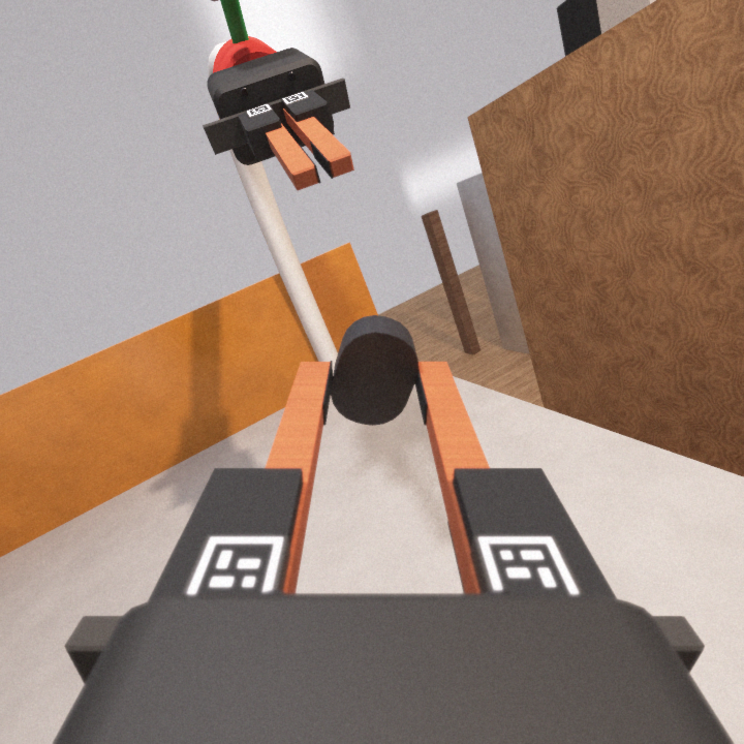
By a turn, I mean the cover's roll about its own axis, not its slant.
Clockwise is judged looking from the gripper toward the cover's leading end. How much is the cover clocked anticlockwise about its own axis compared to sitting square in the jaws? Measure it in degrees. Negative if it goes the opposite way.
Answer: -17
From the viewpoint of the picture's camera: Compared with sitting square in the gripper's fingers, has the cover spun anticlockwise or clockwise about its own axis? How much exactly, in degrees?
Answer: clockwise, 17°
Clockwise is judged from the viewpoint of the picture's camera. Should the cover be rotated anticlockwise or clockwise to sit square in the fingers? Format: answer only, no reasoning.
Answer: anticlockwise
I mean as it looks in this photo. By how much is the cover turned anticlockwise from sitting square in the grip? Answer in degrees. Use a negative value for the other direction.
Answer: -17
